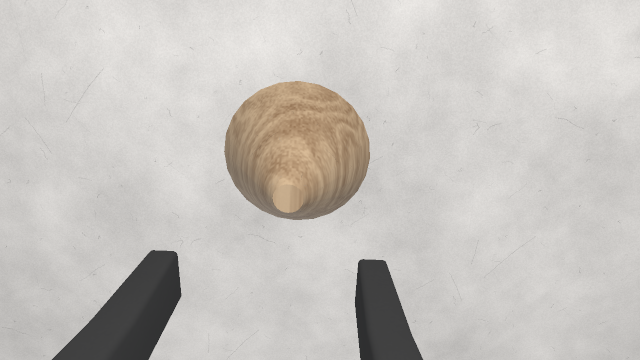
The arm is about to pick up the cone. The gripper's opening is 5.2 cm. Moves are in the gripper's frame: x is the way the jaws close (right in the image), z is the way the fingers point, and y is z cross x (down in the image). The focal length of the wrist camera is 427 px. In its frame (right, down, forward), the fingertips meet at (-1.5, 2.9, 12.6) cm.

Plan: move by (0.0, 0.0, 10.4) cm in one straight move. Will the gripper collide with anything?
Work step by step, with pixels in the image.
Path of the gripper's tip: (268, 279) to (293, 162)
Height above the table: 11.2 cm to 0.8 cm
After 8.8 cm, a finger hits the cone at (345, 173).
Answer: Yes.

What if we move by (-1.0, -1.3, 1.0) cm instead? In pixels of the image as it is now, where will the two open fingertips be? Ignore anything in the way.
(154, 217) and (325, 224)

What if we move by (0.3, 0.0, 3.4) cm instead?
(217, 222) and (358, 228)
